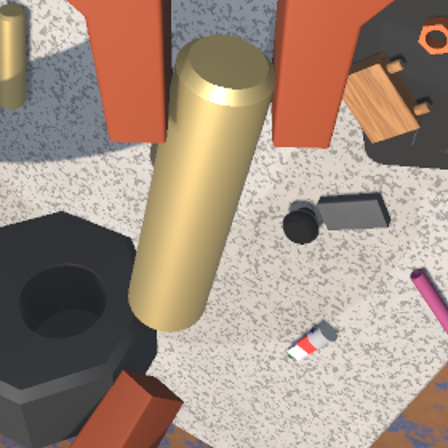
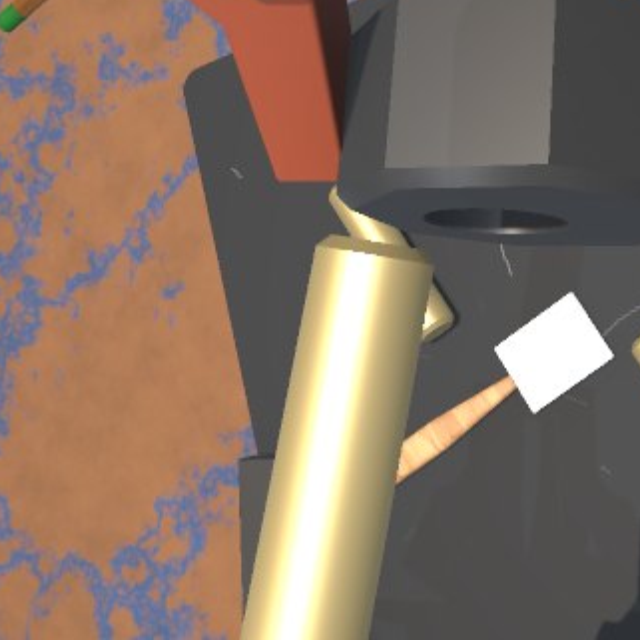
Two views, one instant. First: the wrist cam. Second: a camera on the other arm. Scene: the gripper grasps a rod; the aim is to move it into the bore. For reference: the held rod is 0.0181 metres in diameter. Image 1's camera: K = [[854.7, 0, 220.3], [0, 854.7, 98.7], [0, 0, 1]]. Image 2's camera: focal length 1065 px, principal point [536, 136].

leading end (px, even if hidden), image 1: [166, 301]
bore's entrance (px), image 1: [63, 299]
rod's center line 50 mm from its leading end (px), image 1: [203, 159]
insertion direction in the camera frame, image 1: [-0.02, 0.72, 0.69]
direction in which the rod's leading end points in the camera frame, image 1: [-0.19, 0.71, 0.68]
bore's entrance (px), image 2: [496, 222]
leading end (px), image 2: [378, 242]
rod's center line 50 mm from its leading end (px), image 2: [315, 581]
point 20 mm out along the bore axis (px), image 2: [488, 370]
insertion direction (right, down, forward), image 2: [0.05, -0.97, 0.24]
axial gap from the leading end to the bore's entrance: 1.3 mm
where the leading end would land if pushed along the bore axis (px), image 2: [378, 233]
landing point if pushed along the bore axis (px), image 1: [166, 305]
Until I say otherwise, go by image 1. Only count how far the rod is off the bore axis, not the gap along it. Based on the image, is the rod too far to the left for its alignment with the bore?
No
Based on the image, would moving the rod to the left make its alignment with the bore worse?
No
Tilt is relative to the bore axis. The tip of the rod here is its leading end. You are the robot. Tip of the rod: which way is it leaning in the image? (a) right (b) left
b
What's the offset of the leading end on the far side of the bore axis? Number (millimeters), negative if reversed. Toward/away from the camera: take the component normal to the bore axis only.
-5.5
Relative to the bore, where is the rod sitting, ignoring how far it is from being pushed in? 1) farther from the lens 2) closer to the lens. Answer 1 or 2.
2
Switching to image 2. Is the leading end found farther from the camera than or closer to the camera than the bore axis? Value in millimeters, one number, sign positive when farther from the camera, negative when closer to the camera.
17.5
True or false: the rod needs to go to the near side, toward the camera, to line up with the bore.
True
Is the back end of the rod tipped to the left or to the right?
left
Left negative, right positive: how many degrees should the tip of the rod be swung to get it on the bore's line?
-6°
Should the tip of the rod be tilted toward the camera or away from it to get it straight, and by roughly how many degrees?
Away from the camera, 7°
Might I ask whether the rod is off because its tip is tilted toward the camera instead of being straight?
Yes
